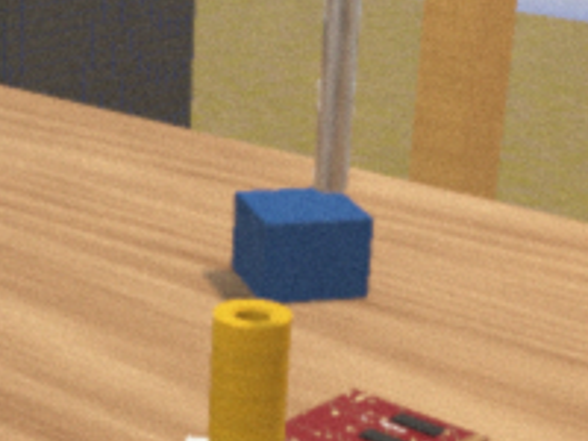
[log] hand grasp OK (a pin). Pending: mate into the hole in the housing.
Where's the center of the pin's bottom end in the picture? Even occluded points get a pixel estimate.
(330, 188)
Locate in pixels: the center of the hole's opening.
(252, 313)
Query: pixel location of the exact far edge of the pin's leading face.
(330, 183)
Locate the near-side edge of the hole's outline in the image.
(251, 319)
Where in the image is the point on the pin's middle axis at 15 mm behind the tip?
(336, 96)
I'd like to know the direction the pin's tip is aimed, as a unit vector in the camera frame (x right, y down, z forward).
[0.00, 0.92, 0.38]
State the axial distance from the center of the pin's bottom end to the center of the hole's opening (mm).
21.0
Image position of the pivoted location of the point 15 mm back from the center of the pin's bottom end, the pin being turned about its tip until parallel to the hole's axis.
(336, 96)
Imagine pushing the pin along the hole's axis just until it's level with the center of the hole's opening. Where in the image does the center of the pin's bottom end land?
(321, 310)
